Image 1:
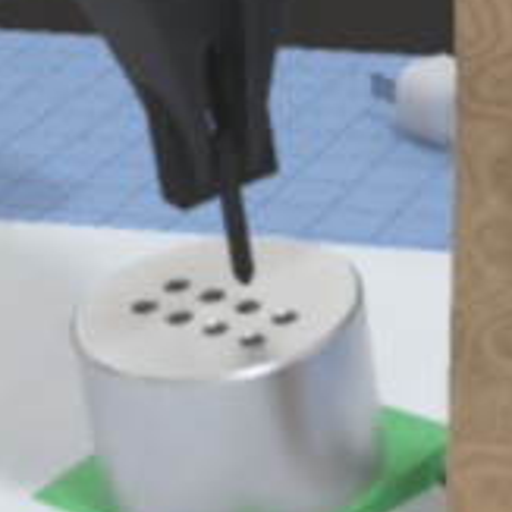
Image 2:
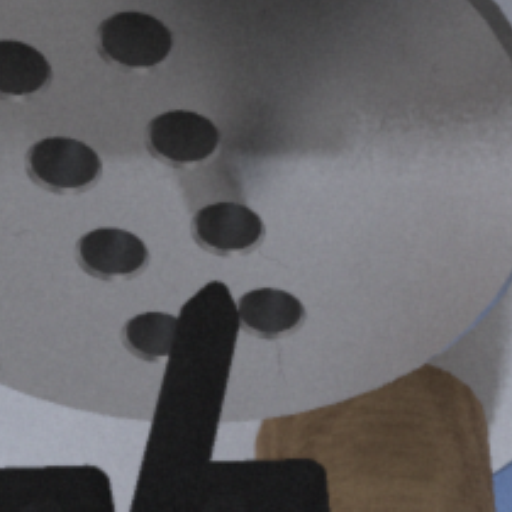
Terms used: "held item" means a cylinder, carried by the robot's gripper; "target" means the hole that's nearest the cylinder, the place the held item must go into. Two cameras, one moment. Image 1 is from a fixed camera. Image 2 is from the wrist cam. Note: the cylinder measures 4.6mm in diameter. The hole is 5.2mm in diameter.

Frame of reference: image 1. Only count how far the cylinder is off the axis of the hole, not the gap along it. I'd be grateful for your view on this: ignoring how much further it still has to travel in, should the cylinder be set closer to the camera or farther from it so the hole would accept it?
farther
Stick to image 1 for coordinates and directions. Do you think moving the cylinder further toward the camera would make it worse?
Yes
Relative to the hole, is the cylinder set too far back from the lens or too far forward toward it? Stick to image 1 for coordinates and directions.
Too far forward toward the lens, 1 mm.
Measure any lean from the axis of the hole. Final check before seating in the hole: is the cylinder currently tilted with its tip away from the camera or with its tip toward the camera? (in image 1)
It is tilted with its tip 2° away from the camera.
